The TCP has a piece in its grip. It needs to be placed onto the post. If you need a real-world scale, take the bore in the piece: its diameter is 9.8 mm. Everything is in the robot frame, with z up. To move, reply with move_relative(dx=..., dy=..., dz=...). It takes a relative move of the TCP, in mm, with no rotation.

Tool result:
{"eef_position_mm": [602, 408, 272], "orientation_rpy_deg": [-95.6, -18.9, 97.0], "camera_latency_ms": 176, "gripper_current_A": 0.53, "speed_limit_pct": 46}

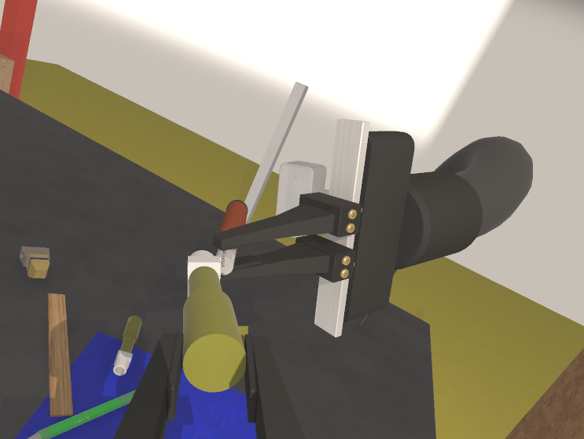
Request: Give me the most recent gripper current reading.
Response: 0.53 A
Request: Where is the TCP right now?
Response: [602, 408, 272]
